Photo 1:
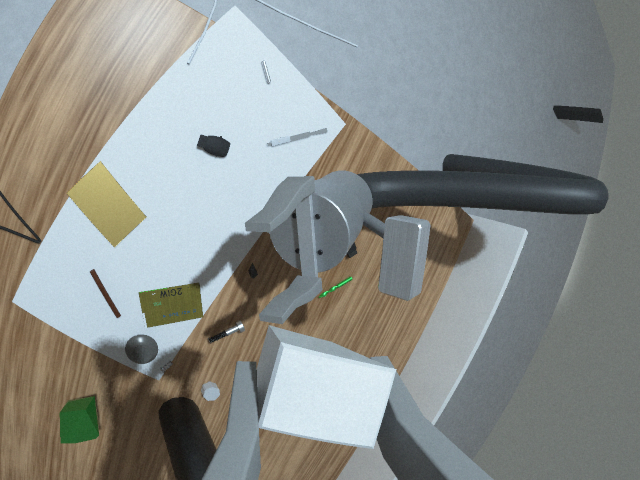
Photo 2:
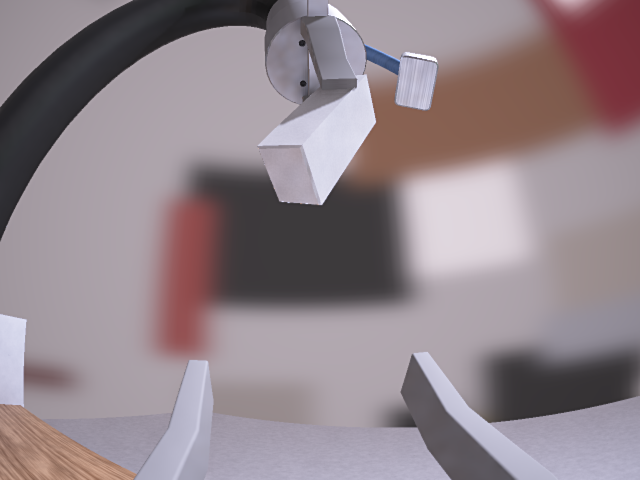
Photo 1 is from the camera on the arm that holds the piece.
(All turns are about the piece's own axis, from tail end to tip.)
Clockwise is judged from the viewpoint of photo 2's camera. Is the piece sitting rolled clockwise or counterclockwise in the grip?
counterclockwise
